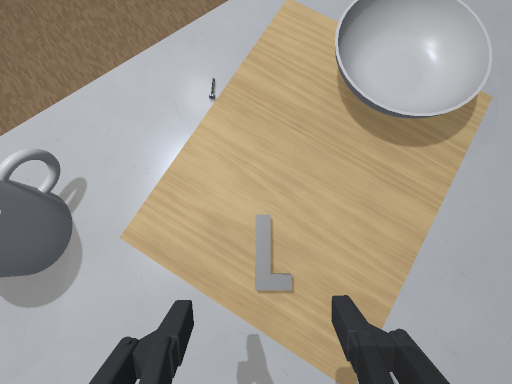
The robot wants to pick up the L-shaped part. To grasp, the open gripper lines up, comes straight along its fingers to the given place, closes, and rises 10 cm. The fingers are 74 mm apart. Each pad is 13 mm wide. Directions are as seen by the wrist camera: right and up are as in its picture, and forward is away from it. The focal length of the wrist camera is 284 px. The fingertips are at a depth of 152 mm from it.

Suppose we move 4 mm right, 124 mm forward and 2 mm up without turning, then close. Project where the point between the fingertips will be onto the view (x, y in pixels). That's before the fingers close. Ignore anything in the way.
(263, 255)

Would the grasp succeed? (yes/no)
yes

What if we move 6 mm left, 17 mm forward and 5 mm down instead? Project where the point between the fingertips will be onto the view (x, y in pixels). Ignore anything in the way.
(251, 306)

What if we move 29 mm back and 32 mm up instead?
(263, 264)

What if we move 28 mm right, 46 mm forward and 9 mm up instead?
(300, 270)

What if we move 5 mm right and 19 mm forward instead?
(270, 297)

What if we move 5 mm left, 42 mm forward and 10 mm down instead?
(253, 300)

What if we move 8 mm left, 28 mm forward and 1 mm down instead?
(249, 293)

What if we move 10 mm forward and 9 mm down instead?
(261, 318)

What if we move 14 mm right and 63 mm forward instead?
(279, 275)
